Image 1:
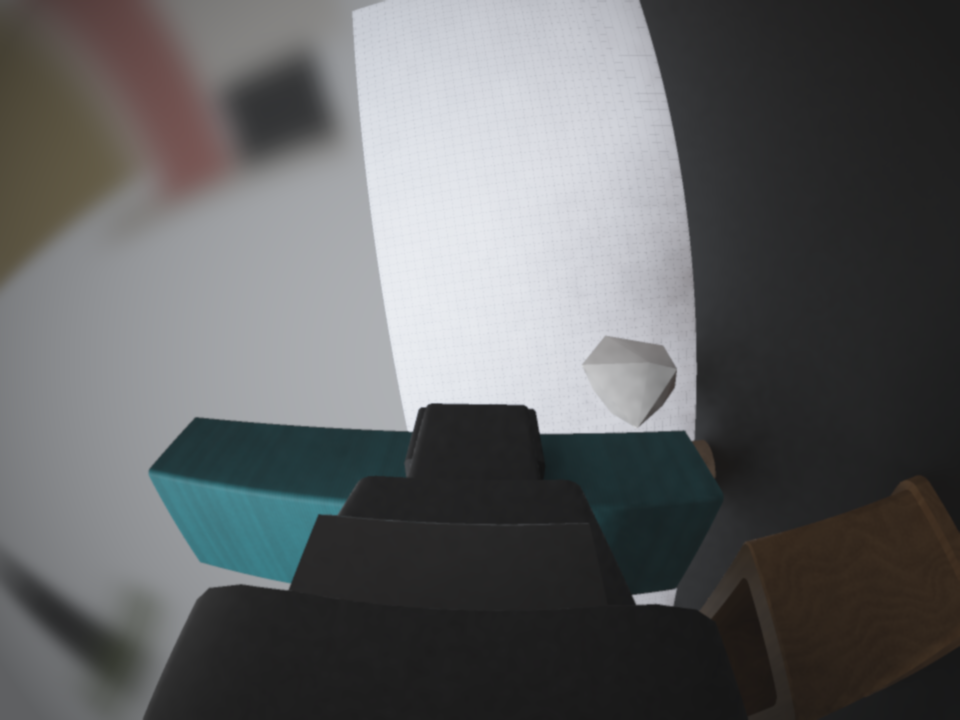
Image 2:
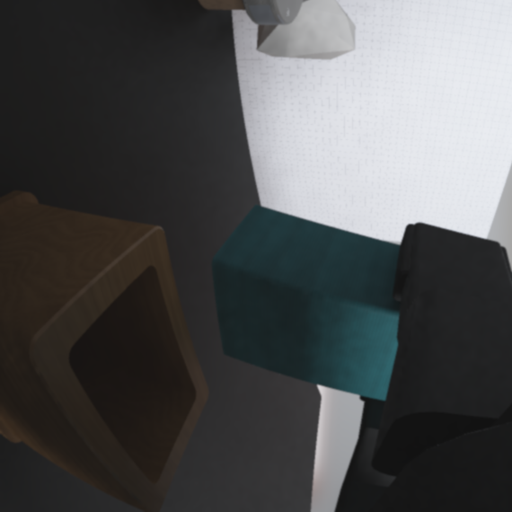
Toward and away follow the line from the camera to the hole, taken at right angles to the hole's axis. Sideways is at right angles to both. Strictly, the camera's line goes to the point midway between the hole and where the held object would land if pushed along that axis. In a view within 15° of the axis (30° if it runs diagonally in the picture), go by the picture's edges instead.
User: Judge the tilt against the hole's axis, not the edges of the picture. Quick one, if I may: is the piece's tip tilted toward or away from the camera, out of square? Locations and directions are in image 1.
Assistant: Away
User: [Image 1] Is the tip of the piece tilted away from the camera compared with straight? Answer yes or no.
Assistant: yes
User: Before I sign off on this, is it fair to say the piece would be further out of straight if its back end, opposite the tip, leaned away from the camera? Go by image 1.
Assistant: No
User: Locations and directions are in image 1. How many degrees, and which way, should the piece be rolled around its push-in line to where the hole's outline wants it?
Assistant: 8° clockwise.
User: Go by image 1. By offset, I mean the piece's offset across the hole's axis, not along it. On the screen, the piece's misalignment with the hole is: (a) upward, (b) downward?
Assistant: (a) upward
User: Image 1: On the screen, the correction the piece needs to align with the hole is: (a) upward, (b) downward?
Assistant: (b) downward
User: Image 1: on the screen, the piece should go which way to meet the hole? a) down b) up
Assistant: a
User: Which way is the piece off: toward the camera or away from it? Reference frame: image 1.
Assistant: Away from the camera, 11.6 mm.
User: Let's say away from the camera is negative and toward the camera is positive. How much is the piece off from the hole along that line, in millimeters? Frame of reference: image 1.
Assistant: -11.6 mm
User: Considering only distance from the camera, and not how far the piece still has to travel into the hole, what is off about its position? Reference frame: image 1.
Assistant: It is too far from the camera
